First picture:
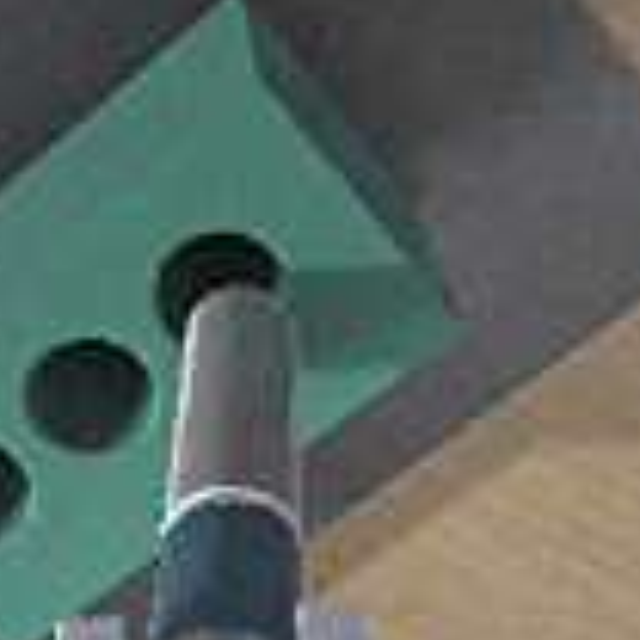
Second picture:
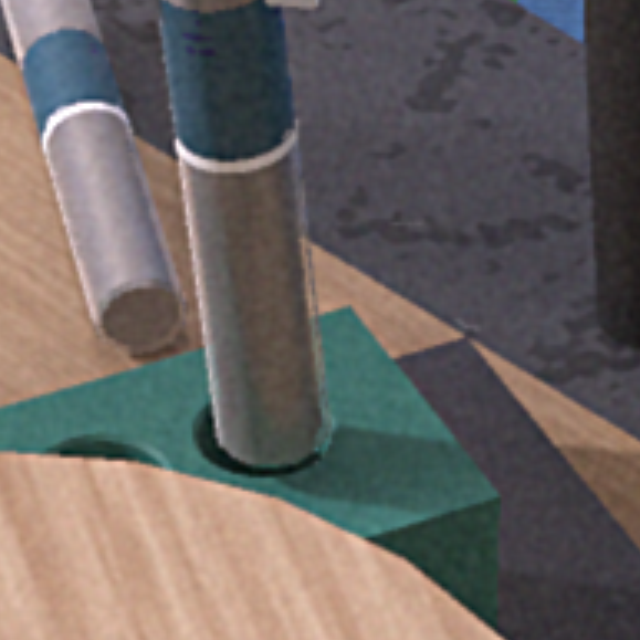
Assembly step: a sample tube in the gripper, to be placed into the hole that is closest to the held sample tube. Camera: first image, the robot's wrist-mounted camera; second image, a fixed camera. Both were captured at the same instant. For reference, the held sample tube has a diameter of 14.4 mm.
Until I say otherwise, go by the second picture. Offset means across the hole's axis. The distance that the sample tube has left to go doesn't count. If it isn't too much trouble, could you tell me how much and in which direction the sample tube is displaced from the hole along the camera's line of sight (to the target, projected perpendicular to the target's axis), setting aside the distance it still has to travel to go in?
4.4 mm toward the camera
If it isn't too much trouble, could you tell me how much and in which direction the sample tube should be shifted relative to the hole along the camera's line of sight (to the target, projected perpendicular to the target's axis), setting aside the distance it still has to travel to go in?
4.4 mm away from the camera
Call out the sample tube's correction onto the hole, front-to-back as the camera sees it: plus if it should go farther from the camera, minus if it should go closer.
+4.4 mm
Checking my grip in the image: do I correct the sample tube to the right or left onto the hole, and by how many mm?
Left, 1.4 mm
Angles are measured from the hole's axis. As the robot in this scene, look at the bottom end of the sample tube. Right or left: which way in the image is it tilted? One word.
right
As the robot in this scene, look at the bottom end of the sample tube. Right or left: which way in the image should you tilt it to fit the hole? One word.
left
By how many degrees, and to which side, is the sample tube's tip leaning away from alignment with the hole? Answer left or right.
5 degrees, right
